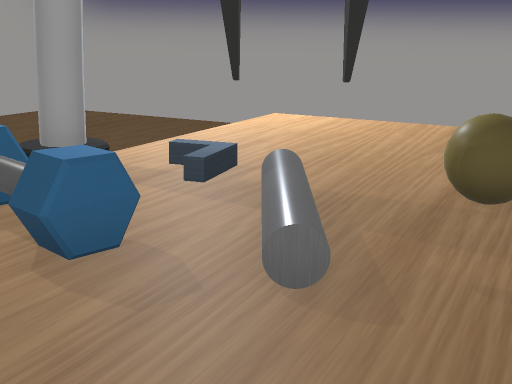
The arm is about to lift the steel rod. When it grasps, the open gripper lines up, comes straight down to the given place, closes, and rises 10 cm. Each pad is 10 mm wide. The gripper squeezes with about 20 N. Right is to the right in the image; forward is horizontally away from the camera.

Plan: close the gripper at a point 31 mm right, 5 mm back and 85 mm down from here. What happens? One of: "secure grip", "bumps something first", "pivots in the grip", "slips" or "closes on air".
bumps something first
